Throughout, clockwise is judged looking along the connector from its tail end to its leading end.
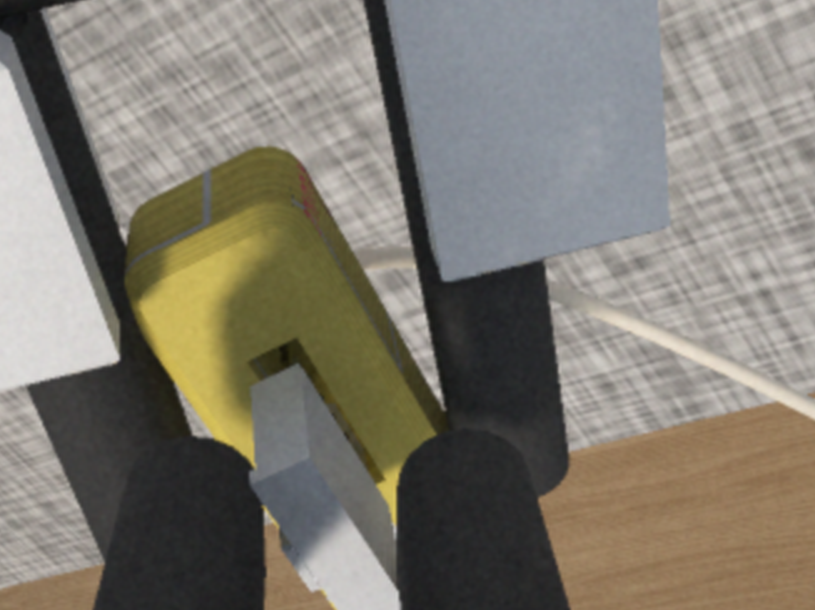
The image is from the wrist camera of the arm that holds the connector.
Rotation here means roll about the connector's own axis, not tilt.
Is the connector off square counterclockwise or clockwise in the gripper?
Counterclockwise
